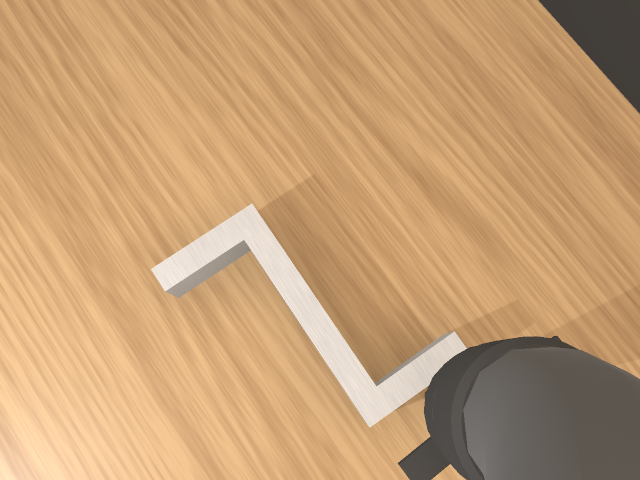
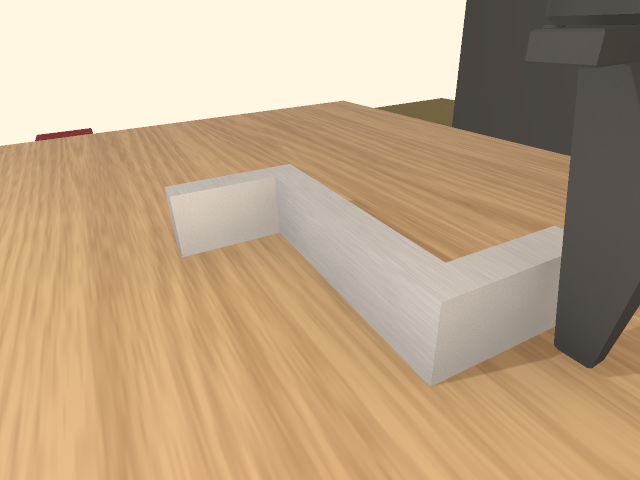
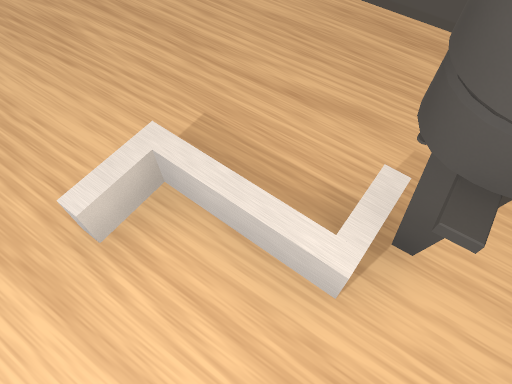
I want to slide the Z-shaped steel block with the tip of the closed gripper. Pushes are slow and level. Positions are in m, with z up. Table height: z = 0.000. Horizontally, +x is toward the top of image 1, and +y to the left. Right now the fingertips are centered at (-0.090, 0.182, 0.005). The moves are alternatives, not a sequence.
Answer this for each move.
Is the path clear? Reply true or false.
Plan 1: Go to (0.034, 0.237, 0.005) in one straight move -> false
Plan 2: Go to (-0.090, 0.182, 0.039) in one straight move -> true
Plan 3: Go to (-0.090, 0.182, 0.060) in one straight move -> true
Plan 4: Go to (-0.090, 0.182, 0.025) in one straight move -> true
